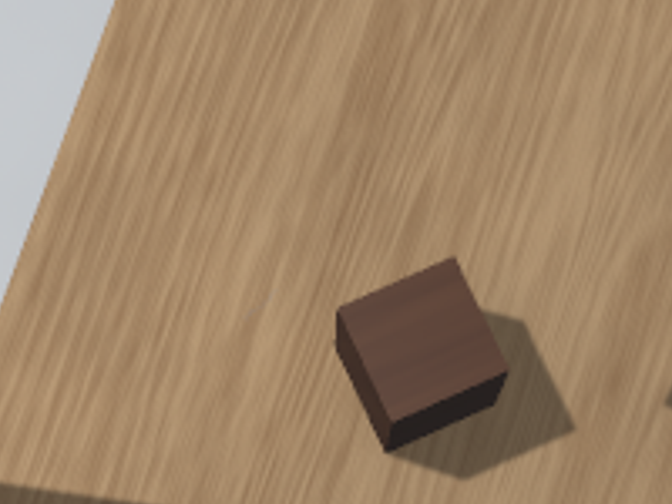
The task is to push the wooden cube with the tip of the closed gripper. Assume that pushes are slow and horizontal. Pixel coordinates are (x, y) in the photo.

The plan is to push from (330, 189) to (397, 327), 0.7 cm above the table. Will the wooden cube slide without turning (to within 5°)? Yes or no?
Yes

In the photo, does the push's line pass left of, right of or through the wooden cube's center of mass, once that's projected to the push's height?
Through it

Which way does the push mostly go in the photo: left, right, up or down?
down
